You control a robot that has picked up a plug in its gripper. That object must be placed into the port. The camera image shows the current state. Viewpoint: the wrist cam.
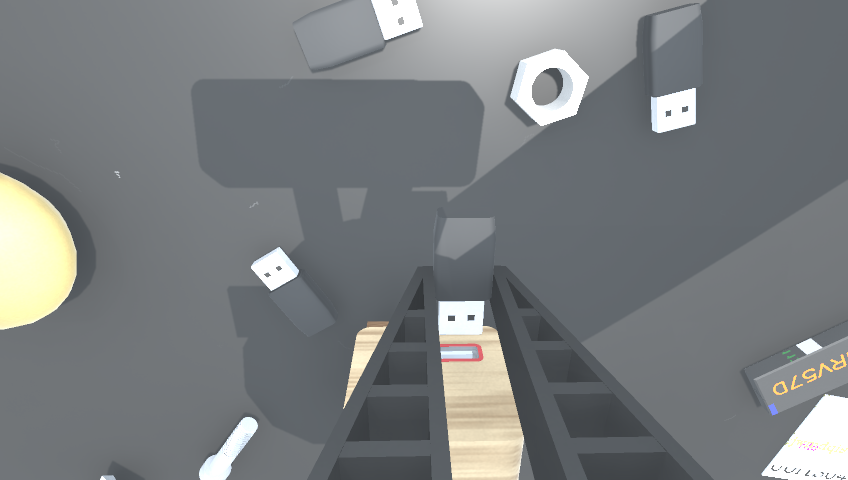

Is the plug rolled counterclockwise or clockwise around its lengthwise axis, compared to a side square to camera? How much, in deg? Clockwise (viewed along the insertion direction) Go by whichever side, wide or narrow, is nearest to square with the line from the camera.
7° counterclockwise
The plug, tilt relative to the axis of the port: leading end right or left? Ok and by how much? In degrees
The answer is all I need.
0°
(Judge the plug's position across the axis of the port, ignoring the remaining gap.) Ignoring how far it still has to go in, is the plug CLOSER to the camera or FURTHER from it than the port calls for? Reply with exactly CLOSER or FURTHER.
FURTHER
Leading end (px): [459, 330]
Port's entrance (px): [455, 352]
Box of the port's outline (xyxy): [432, 346, 479, 358]
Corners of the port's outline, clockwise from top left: [432, 346], [477, 346], [479, 358], [433, 358]
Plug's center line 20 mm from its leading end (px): [462, 267]
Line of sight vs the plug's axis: 53°
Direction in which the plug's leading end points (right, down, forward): [-0.01, 0.90, 0.43]
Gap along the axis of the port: 5.4 mm
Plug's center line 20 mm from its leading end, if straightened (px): [462, 267]
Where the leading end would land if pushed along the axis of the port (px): [459, 345]
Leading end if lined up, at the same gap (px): [456, 336]
